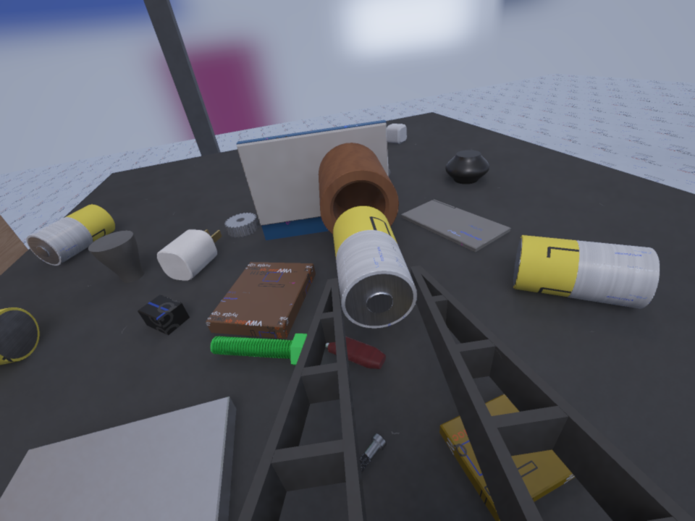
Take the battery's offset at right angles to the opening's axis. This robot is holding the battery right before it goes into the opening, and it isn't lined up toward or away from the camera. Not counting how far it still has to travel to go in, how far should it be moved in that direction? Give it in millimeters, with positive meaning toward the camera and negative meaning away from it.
+2.6 mm
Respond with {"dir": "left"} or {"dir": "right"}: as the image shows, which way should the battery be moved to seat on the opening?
{"dir": "right"}
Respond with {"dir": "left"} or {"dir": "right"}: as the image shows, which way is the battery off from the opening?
{"dir": "left"}
